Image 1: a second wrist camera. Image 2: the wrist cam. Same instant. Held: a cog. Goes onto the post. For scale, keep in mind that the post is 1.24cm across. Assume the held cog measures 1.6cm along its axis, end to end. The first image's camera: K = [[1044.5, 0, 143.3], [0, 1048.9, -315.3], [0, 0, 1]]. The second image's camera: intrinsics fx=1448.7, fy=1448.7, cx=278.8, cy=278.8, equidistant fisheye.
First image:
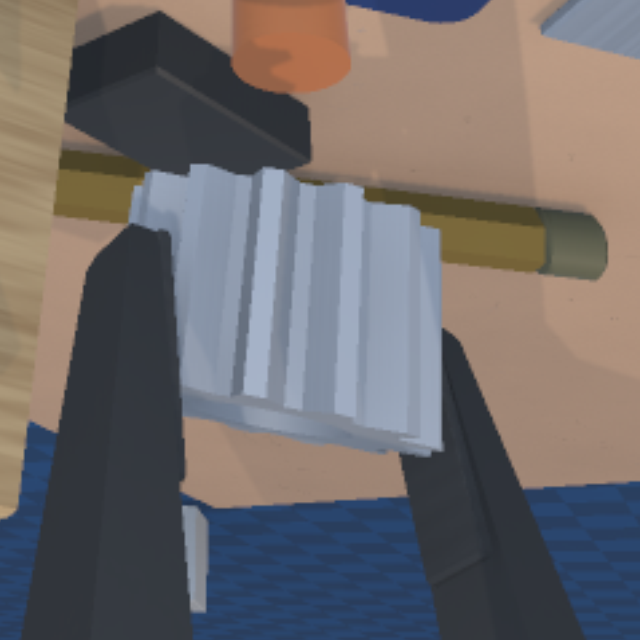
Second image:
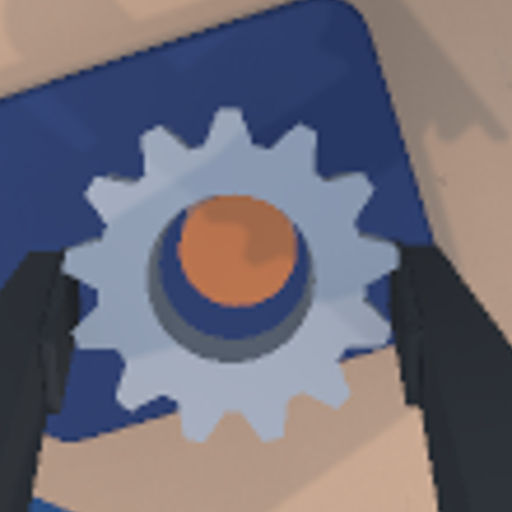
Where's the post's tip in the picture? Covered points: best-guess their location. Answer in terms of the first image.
[291, 64]

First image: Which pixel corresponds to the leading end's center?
[283, 214]

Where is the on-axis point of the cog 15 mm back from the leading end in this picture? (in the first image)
[268, 402]

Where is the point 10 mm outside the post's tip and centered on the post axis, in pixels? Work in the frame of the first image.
[295, 160]

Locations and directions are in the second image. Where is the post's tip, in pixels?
[237, 250]

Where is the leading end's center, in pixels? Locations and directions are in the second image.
[233, 265]

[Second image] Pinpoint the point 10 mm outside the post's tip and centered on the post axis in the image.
[236, 275]

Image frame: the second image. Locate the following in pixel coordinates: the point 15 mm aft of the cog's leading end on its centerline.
[231, 277]

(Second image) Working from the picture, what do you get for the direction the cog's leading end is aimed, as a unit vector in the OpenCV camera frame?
[-0.02, -0.08, 1.00]

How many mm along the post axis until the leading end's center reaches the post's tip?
14 mm

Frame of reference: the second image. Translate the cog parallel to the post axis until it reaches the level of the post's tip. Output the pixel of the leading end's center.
[236, 229]

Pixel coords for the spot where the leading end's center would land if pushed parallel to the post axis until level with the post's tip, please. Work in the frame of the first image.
[278, 72]

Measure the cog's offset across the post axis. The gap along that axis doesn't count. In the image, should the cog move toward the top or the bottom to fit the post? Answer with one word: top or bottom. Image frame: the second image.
bottom

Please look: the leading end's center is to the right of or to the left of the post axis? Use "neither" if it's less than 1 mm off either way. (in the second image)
neither

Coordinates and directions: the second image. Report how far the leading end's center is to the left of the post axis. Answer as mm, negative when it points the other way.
0

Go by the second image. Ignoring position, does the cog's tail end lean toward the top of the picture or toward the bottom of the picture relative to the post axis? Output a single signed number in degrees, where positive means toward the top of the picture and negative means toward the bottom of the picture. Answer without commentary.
11

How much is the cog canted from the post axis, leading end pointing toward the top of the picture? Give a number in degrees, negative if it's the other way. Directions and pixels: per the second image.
-11
